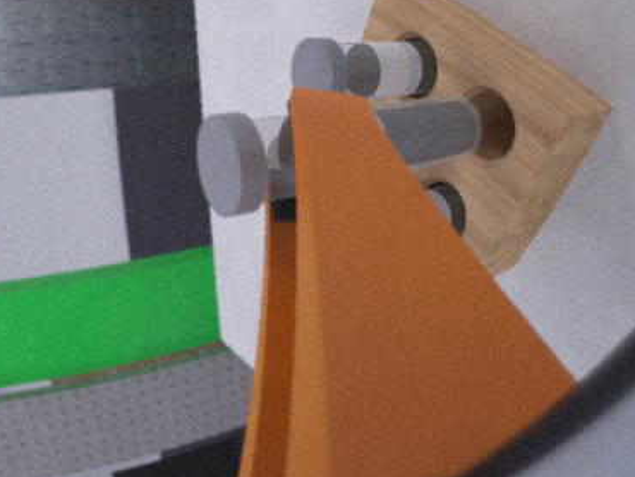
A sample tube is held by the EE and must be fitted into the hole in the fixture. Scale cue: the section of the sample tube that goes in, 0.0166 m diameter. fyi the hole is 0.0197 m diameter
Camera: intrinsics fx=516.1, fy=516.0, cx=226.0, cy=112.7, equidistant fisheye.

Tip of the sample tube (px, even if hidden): (459,126)
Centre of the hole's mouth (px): (483,127)
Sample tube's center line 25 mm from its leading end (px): (394,138)
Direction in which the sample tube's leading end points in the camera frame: [0.90, -0.09, 0.42]
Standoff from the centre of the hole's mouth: 10 mm
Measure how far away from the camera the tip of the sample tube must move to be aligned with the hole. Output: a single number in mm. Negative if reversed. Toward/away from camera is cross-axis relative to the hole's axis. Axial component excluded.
0
